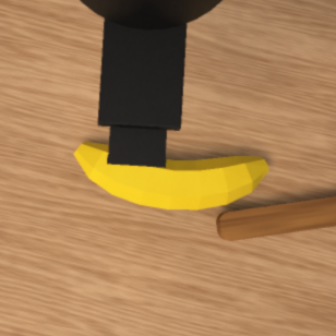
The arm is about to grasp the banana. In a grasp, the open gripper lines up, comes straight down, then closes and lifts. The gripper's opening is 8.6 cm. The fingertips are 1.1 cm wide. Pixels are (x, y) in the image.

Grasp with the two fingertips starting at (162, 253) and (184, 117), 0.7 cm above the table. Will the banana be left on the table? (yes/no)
no
